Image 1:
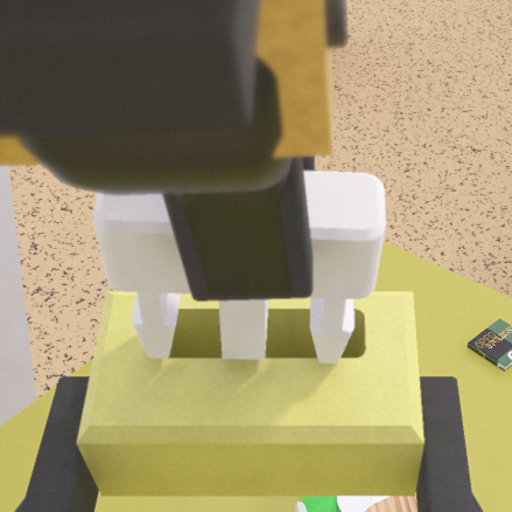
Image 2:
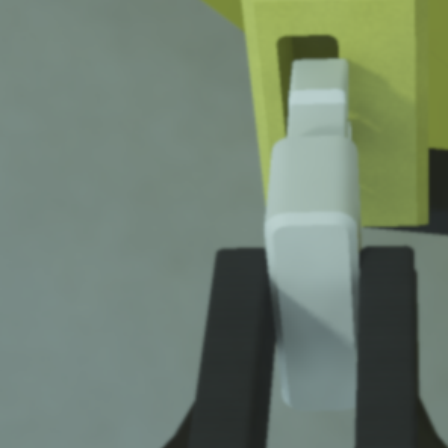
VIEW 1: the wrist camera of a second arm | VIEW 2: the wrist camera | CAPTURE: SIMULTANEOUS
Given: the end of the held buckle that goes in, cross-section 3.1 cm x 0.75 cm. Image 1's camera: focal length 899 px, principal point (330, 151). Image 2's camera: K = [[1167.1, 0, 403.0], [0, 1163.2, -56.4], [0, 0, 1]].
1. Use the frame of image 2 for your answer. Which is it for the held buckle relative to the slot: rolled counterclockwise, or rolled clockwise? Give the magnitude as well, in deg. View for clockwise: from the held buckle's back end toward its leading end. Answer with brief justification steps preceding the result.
Across its leading end, its midline runs from (299, 136) to (351, 135)
Matched to the slot, that would run from (299, 136) to (351, 135)
So it's rolled about 0°
Answer: 0°

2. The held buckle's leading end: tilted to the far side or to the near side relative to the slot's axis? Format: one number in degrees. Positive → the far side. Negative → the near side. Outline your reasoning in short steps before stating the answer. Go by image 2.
Leading end at (325, 135)
30 mm back along its center line: (318, 299)
If it were straight, that would be at (316, 308)
The difference has a component of 9.0 px to the near side
At about 5.15 px/mm, that's 9.0 / 5.15 = 1.7 mm
Its back end leans asin(1.7 / 30) = 3° that way, so its leading end points to the far side
Answer: 3

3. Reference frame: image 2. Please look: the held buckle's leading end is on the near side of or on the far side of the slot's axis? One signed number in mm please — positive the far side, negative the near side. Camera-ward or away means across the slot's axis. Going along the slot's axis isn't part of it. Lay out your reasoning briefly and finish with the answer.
Image 2: leading end at (325, 135), slot at (313, 120)
Image 1: leading end at (245, 338), slot at (259, 332)
Let g be the gap along the axis, d the offset away from image 2's camera, and s the offset to the right in image 2
s ≈ 1.8 mm
In image 2 it looks 2.2 mm out along the axis: 0.7 g + 0.72 d - 0.01 s = 2.2
In image 1 it looks -2.2 mm across the axis (right is positive): -0.97 d - 0.24 s = -2.2
Solving: g = 1.3 mm, d = 1.8 mm
Answer: 1.8

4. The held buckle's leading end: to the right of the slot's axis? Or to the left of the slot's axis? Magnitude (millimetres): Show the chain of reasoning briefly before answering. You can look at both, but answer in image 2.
Leading end at (325, 135), slot at (313, 120)
Gap along the axis ≈ 1.3 mm
Pushed straight in, it lands at (325, 129)
Its miss has a component of 12.6 px right
Scale that way ≈ 6.92 px/mm
Offset = 12.6 / 6.92 = 1.8 mm
Answer: right, 1.8 mm
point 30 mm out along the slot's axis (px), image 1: (245, 208)
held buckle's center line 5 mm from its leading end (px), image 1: (244, 320)
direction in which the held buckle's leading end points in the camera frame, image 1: [-0.06, 0.66, 0.75]
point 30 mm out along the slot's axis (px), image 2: (302, 290)
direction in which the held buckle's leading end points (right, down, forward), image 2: [-0.03, -0.53, 0.85]
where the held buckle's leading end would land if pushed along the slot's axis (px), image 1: (246, 342)

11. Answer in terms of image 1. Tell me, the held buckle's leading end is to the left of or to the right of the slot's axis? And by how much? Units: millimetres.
left, 2.2 mm

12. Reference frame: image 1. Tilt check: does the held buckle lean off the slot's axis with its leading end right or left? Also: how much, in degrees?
left, 3°

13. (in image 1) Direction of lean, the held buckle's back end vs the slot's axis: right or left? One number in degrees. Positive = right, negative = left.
3
